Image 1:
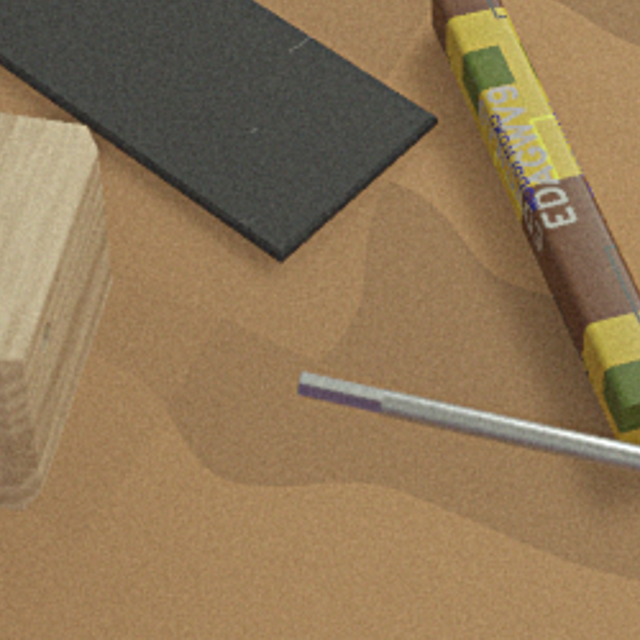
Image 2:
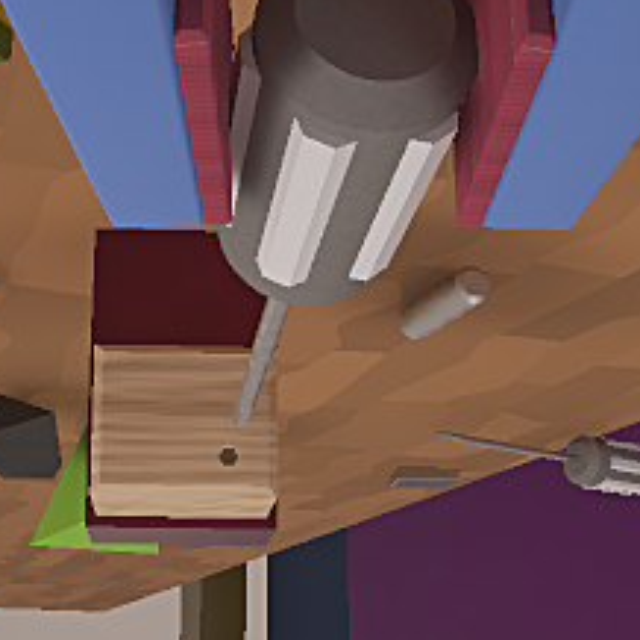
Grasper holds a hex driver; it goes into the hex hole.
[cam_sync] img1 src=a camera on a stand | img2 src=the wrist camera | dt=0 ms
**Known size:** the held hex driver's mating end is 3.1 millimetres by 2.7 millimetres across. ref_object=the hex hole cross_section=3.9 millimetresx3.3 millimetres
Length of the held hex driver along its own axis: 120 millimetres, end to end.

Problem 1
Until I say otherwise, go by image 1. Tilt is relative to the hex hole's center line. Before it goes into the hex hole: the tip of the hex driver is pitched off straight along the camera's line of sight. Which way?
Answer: Toward the lens
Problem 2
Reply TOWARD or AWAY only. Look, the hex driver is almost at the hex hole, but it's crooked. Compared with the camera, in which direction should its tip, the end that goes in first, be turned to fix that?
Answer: AWAY
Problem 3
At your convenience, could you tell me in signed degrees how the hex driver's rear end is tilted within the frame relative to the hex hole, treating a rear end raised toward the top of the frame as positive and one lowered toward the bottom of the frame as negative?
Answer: -3°
